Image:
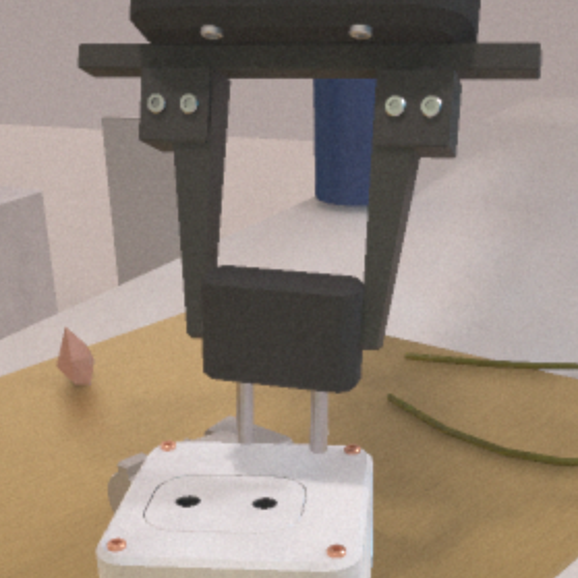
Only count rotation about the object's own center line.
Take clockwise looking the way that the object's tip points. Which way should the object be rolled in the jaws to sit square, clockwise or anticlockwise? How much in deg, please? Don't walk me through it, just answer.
0°
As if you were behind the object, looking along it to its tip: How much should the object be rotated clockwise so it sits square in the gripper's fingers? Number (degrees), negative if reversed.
0
